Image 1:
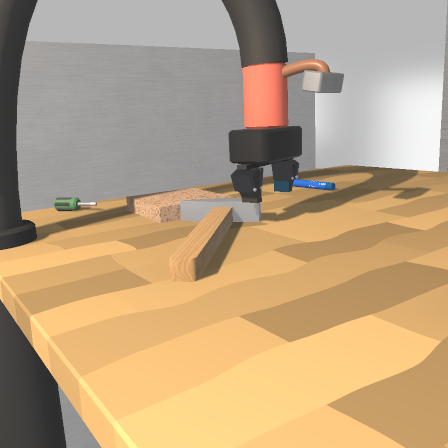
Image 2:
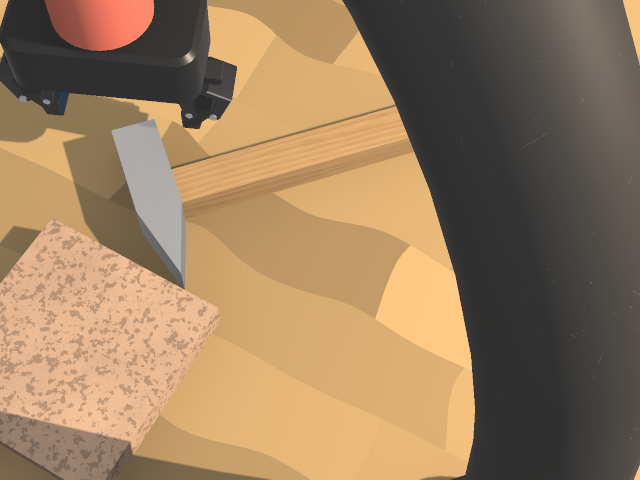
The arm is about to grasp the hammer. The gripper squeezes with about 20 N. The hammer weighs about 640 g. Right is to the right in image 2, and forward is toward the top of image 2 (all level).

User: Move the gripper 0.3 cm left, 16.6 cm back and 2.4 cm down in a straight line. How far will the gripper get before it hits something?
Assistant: About 4.3 cm
